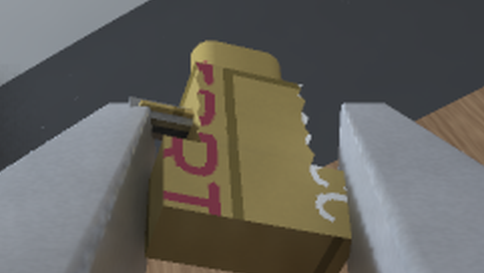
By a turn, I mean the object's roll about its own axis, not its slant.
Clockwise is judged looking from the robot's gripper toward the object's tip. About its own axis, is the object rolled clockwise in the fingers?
yes

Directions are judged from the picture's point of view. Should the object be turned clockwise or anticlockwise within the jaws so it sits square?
anticlockwise

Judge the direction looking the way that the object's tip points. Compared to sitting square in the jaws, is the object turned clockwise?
yes

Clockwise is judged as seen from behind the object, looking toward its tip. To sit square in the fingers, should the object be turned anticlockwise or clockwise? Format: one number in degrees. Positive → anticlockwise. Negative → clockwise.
18
